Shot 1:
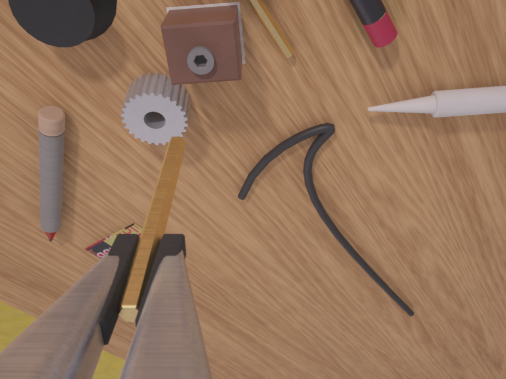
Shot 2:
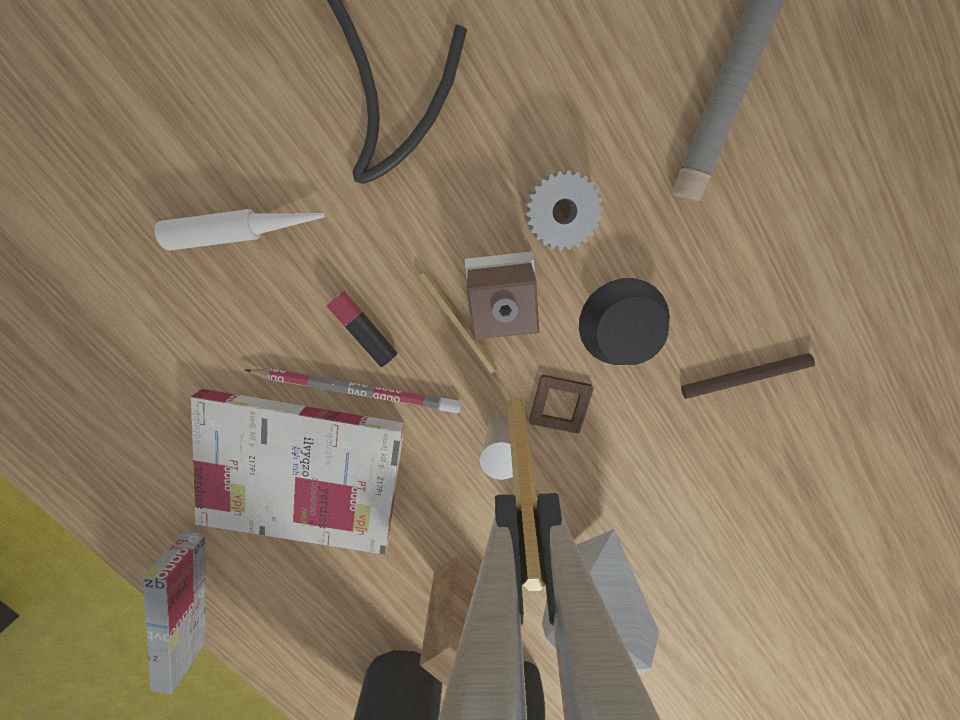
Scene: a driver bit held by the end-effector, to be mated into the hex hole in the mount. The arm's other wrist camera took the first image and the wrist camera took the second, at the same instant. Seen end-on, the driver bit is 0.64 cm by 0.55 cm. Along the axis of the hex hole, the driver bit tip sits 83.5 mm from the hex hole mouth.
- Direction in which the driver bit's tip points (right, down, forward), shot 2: [0.00, -0.51, 0.86]
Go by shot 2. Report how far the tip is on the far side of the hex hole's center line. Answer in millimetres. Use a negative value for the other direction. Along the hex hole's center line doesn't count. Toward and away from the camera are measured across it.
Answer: +0.6
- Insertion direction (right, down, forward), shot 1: [0.00, -0.59, 0.81]
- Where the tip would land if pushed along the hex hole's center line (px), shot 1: [199, 60]
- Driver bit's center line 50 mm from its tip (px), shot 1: [152, 236]
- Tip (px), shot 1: [177, 142]
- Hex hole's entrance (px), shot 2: [505, 310]
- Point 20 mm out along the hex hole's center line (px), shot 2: [506, 327]
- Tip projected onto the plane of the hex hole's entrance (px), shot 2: [506, 311]
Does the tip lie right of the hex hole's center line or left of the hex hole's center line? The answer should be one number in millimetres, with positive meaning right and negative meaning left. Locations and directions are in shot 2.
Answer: +0.4
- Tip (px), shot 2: [515, 402]
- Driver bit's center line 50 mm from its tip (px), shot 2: [525, 502]
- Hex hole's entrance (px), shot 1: [200, 61]
